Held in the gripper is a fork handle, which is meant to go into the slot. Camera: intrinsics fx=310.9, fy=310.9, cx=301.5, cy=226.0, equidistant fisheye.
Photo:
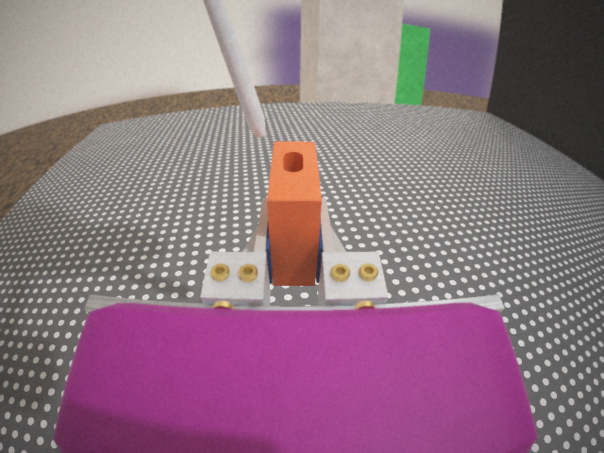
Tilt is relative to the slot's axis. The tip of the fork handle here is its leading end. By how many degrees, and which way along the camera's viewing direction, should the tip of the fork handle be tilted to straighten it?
5° away from the camera
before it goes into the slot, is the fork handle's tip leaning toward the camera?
yes
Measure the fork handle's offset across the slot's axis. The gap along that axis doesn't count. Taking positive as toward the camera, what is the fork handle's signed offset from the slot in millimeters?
-5.9 mm
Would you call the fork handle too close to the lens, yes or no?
No
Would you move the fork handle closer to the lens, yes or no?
Yes
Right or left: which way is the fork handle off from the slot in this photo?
It's off to the left.
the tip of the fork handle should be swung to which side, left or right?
left
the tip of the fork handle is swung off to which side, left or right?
right
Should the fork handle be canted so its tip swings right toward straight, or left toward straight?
Left
